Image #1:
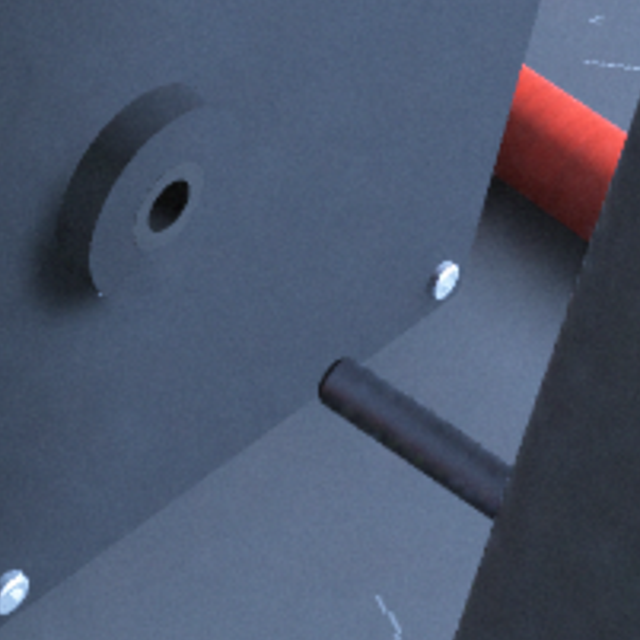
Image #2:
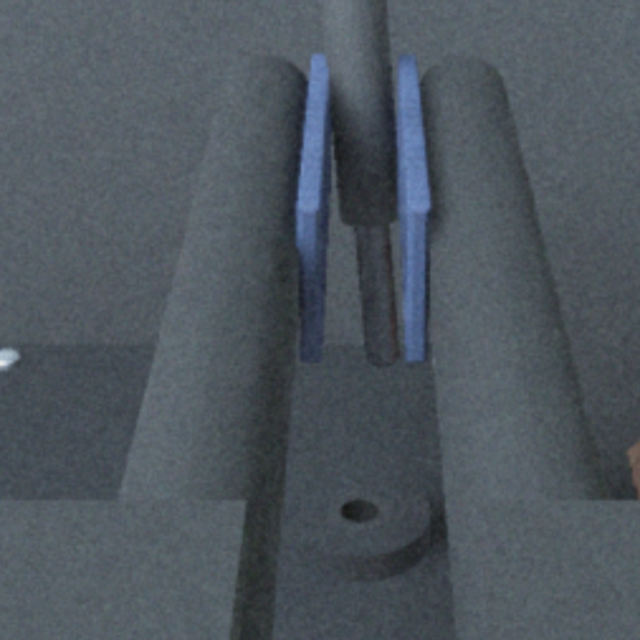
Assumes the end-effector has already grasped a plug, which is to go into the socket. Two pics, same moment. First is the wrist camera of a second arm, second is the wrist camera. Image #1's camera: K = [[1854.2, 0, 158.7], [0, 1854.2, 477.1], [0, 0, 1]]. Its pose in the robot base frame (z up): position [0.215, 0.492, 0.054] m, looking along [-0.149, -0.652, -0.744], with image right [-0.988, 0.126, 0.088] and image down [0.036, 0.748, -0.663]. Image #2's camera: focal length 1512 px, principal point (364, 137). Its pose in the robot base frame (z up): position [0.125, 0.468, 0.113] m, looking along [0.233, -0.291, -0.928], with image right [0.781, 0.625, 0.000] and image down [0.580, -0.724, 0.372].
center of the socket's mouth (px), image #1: (168, 205)
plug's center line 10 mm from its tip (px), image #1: (441, 451)
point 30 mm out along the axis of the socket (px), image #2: (359, 285)
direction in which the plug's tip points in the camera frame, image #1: [-0.76, -0.56, 0.33]
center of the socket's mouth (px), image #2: (359, 511)
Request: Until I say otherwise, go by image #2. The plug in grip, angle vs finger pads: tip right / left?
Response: right
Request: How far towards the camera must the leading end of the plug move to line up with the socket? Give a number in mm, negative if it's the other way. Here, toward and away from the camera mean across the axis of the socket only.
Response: +2.0
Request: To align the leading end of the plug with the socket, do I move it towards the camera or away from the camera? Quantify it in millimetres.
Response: 2.0 mm towards
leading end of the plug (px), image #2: (383, 361)
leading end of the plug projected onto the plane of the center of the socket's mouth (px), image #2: (382, 501)
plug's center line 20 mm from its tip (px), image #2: (369, 199)
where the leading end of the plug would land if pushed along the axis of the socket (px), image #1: (141, 241)
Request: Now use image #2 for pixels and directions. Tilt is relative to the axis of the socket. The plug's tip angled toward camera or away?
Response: toward
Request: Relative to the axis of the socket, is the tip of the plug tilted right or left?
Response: right
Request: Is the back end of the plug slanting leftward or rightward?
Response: It slants leftward.
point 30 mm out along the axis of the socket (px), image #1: (475, 419)
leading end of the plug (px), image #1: (329, 375)
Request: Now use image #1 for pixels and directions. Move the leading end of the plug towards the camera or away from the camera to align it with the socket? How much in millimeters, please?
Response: 0.4 mm away
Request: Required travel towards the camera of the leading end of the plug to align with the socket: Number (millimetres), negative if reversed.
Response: -0.4
